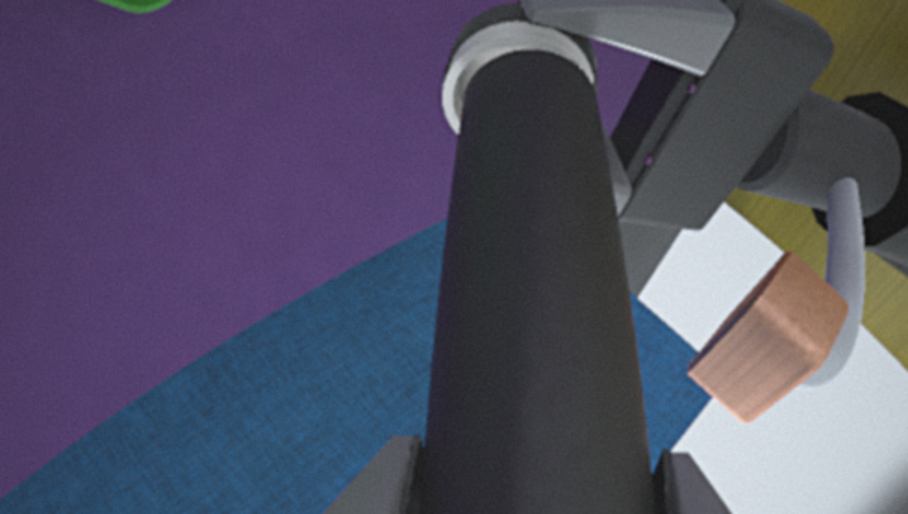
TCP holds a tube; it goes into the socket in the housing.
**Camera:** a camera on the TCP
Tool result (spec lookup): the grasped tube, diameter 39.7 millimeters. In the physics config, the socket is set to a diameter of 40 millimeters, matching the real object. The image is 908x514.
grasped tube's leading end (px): (530, 107)
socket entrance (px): (517, 103)
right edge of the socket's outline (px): (582, 112)
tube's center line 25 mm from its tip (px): (531, 156)
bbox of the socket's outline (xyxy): [452, 46, 583, 154]
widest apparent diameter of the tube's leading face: 134 px
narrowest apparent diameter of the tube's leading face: 109 px
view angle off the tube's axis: 32.4 degrees
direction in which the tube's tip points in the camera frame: [0.00, -0.87, 0.50]
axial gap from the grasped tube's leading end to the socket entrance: 5 mm
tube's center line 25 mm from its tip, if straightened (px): (524, 156)
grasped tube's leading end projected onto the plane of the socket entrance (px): (530, 99)
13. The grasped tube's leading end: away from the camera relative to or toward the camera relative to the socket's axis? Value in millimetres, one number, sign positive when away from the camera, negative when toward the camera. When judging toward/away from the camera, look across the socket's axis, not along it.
-2
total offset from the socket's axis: 4 mm
